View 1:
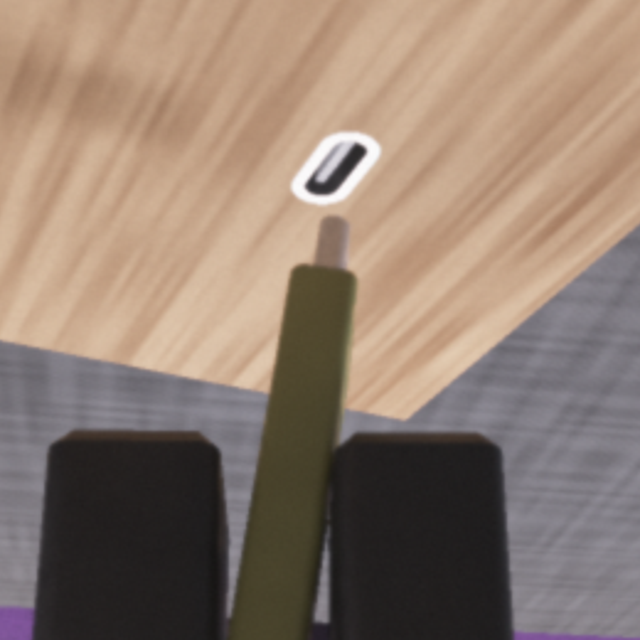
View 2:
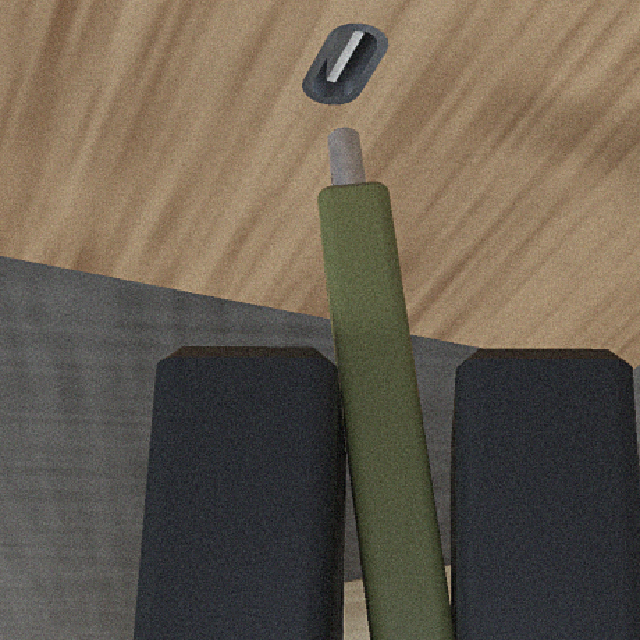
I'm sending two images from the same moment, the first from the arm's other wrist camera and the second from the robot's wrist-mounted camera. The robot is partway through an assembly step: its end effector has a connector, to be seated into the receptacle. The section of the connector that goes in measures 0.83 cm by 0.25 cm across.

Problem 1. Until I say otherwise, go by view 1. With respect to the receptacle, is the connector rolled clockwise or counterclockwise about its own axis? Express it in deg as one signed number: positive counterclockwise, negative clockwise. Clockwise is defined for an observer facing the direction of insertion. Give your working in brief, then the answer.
Across its leading end, its midline runs from (319,240) to (349,244)
Matched to the receptacle, that would run from (320,237) to (347,247)
So it's rolled about 22° counterclockwise
Answer: 22
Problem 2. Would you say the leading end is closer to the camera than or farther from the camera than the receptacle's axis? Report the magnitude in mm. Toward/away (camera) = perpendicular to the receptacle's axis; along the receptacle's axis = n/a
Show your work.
View 1: leading end at (334,242), receptacle at (335,168)
View 2: leading end at (344,155), receptacle at (344,65)
Let g be the gap along the axis, d the offset away from view 1's camera, and s the offset to the right in view 1
s ≈ 0.0 mm
In view 1 it looks 6.0 mm out along the axis: 0.82 g + 0.57 d = 6.0
In view 2 it looks 7.0 mm out along the axis: 0.78 g - 0.62 d + 0.04 s = 7.0
Solving: g = 8.1 mm, d = -1.1 mm
Answer: Closer, 1.1 mm
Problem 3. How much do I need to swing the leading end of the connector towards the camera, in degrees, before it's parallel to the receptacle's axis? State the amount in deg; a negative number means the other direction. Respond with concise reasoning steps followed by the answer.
If it were straight, the connector would be seen about 58° from end-on
It's seen about 56° from end-on
Its rear end leans 58 - 56 = 2° closer to the camera, so its leading end points farther from the camera
Answer: 2
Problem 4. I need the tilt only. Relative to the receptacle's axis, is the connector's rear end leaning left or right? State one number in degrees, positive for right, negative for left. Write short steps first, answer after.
Leading end at (334,242)
30 mm back along its center line: (281,581)
If it were straight, that would be at (330,591)
The difference has a component of 49.6 px left
At about 13.57 px/mm, that's 49.6 / 13.57 = 3.7 mm
Its rear end leans asin(3.7 / 30) = 7° that way, so its leading end points right
Answer: -7
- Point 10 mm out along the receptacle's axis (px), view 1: (334,270)
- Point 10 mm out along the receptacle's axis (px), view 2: (343,167)
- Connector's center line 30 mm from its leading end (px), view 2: (392,512)
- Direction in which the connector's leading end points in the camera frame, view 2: [-0.16, -0.90, 0.40]
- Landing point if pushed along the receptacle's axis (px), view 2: (345,74)
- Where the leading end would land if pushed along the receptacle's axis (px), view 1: (335,161)
